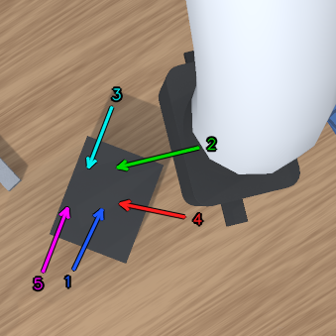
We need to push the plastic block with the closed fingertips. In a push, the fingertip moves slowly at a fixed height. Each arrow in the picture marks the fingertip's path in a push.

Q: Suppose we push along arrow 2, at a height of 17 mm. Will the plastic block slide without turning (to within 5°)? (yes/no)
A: no

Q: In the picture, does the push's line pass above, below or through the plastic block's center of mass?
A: Above it

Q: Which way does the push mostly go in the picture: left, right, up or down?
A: left

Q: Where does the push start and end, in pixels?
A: From (198, 147) to (118, 167)
